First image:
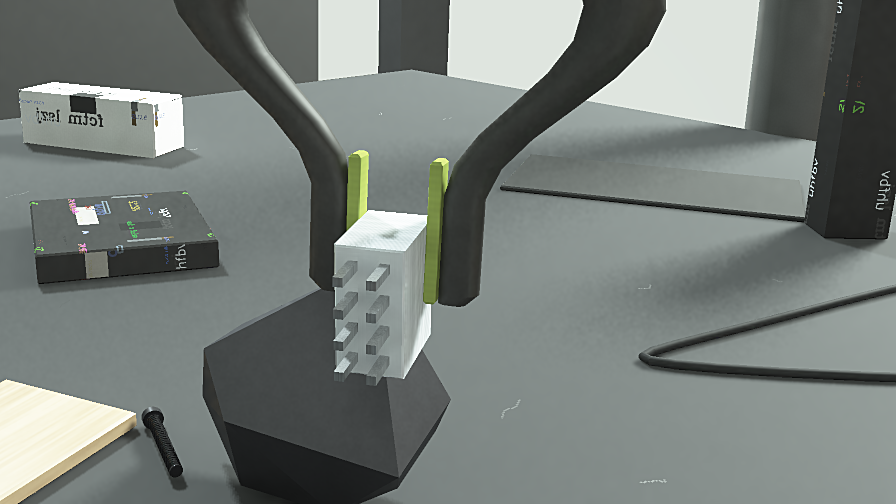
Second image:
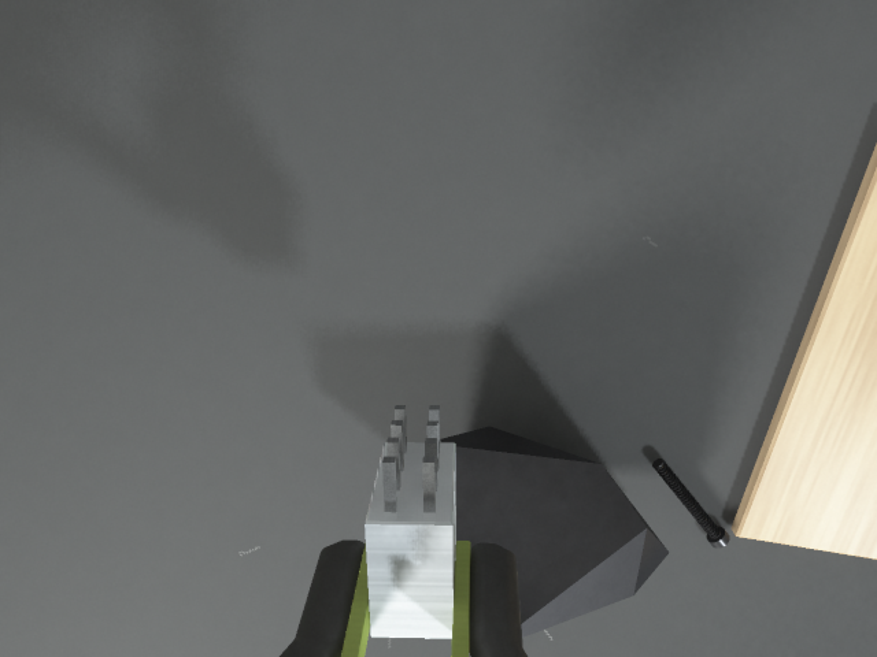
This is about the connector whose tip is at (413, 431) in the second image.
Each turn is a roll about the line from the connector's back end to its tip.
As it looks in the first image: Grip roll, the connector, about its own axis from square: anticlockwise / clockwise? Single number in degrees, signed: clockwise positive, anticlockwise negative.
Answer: -1
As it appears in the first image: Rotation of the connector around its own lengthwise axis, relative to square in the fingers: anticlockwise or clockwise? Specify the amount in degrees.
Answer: Anticlockwise, 1 degree
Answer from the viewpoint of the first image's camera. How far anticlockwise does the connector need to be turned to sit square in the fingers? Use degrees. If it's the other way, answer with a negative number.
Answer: -1
